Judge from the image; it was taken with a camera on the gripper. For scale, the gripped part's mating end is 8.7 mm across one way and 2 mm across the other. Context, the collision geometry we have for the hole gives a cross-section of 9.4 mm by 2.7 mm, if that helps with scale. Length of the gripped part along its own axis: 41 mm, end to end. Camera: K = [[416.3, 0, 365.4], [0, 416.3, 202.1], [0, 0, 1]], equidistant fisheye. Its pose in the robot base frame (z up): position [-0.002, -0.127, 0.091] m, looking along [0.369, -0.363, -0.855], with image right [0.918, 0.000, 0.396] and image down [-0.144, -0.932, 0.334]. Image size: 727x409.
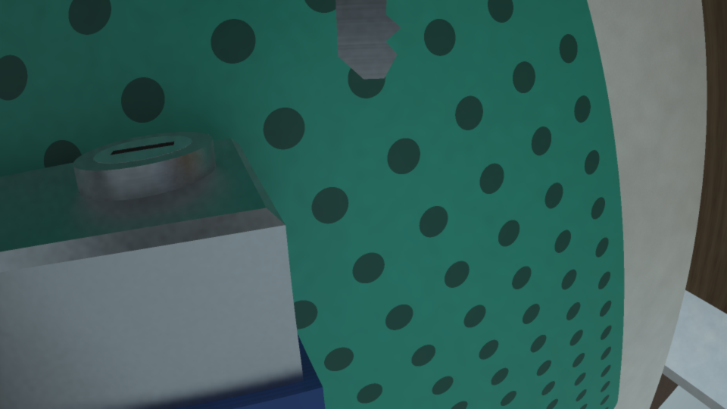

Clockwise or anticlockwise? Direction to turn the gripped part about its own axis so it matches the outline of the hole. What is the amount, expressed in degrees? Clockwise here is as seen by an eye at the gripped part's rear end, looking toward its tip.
23 degrees anticlockwise

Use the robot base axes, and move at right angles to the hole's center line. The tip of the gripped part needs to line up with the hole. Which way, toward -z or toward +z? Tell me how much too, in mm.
10.8 mm -z
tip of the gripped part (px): (373, 78)

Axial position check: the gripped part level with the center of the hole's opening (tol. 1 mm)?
no
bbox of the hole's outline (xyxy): [109, 141, 174, 155]

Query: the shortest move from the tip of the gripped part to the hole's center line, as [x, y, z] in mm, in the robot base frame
[-30.5, -0.2, -10.8]
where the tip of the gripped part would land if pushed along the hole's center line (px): (373, 136)

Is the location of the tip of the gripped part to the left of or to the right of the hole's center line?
right

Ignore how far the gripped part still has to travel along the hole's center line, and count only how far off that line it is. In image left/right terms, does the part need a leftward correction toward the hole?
Yes
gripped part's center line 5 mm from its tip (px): (372, 39)

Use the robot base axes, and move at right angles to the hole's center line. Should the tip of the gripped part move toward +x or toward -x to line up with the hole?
-x
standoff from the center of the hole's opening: 7.7 mm

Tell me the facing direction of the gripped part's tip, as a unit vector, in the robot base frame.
[0.04, -1.00, 0.00]
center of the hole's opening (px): (142, 148)
